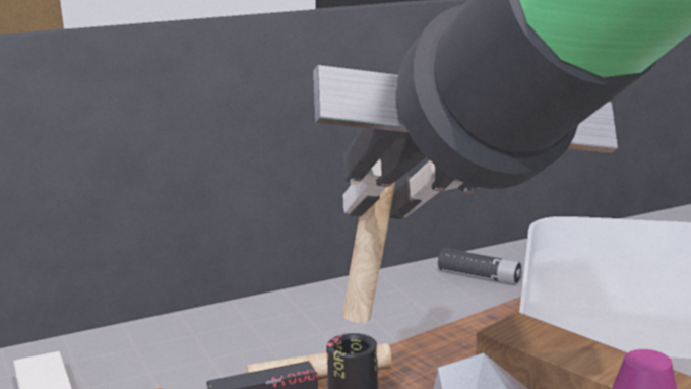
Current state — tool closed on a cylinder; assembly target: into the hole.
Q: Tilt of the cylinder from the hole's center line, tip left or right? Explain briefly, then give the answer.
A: Tip at (356, 316)
50 mm back along its center line: (372, 227)
If it were straight, that would be at (353, 227)
The difference has a component of 18.7 px right
At about 1.97 px/mm, that's 18.7 / 1.97 = 9.5 mm
Its top leans asin(9.5 / 50) = 11° that way, so its tip points left
=> Left
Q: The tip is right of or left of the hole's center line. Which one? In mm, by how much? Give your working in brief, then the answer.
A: Tip at (356, 316), hole at (351, 344)
Gap along the axis ≈ 13.9 mm
Pushed straight in, it lands at (357, 340)
Its miss has a component of 5.5 px right
Scale that way ≈ 1.9 px/mm
Offset = 5.5 / 1.9 = 2.9 mm
=> Right, 2.9 mm
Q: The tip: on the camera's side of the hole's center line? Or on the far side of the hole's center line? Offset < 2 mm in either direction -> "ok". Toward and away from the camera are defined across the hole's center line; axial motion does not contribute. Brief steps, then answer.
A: Tip at (356, 316), hole at (351, 344)
Gap along the axis ≈ 13.9 mm
Pushed straight in, it lands at (357, 340)
Its miss has a component of 3.9 px away from the camera
Scale that way ≈ 0.88 px/mm
Offset = 3.9 / 0.88 = 4.4 mm
=> Far side
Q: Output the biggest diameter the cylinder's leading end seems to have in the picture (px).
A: 28 px
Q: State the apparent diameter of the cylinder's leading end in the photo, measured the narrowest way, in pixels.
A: 11 px
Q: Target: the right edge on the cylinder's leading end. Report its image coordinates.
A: (370, 318)
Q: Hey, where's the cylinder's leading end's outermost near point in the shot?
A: (356, 322)
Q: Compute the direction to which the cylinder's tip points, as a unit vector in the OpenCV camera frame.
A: [-0.19, 0.93, 0.31]
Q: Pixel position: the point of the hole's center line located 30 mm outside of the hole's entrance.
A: (350, 292)
